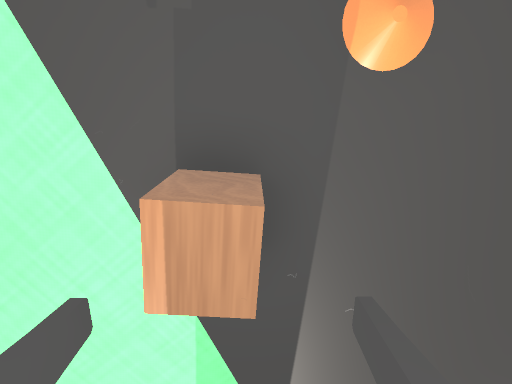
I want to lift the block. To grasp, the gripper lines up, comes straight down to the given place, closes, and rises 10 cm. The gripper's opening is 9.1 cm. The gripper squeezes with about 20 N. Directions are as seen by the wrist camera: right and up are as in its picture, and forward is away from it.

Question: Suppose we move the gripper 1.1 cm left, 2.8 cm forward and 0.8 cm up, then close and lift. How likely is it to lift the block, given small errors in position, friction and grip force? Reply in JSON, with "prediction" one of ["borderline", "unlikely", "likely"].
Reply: {"prediction": "borderline"}

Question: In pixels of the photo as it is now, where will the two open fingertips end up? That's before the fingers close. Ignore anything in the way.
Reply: [102, 266] and [306, 265]

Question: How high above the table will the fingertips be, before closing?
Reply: 6.1 cm

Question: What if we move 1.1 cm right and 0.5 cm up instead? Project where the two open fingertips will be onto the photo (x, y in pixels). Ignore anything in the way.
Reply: [121, 299] and [384, 297]

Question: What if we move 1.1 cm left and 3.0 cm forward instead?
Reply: [104, 284] and [306, 283]

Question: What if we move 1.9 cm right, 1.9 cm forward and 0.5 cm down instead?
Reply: [163, 304] and [382, 303]
